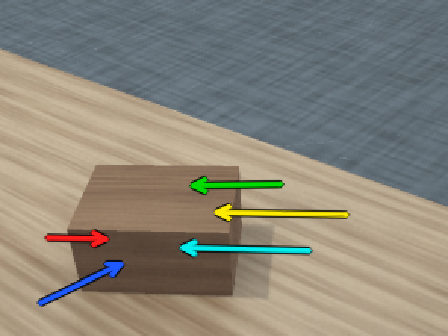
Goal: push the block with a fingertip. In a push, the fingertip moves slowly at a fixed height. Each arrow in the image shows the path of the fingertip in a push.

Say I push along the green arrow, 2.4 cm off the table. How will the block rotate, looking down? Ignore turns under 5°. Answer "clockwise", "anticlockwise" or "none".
anticlockwise

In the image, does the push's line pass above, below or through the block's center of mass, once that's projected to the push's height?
Above it

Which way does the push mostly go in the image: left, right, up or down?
left

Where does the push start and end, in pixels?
From (280, 184) to (193, 185)
